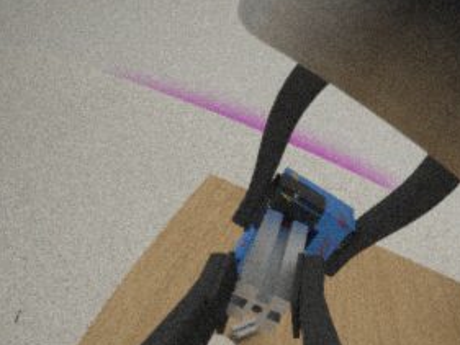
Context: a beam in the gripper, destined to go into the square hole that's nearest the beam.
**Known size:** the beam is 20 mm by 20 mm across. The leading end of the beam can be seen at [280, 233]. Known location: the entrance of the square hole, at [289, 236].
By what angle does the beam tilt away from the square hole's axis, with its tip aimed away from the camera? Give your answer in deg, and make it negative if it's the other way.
-4
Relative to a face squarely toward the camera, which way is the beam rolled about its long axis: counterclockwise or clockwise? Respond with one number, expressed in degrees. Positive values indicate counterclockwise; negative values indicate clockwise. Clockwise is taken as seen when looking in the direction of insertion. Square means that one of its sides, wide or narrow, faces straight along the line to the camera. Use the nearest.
-9
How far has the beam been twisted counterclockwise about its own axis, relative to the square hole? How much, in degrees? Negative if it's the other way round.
6
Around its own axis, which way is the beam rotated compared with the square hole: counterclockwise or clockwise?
Counterclockwise
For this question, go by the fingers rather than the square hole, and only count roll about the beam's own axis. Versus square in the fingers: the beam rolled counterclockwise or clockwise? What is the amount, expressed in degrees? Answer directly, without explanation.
28° clockwise
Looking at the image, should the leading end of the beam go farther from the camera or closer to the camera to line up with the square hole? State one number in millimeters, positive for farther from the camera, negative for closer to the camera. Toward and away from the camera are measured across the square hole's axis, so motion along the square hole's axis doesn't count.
1.8
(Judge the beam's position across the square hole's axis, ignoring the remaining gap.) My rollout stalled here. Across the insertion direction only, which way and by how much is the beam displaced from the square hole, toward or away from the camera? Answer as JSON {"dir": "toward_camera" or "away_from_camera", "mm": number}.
{"dir": "toward_camera", "mm": 1.8}
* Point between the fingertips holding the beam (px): [267, 269]
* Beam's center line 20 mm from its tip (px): [271, 259]
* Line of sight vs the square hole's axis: 32°
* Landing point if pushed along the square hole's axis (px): [280, 230]
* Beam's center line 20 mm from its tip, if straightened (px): [273, 257]
